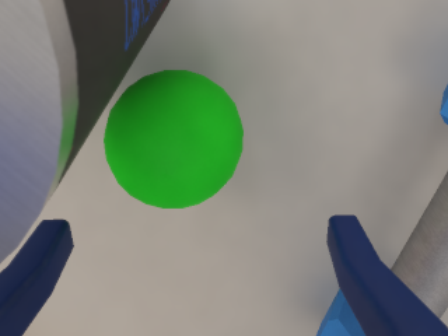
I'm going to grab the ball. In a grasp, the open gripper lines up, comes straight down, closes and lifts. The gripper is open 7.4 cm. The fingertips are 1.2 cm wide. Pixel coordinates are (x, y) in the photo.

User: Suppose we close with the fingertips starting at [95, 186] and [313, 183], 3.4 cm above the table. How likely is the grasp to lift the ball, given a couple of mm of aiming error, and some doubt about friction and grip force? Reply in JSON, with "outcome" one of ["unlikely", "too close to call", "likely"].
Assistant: {"outcome": "too close to call"}
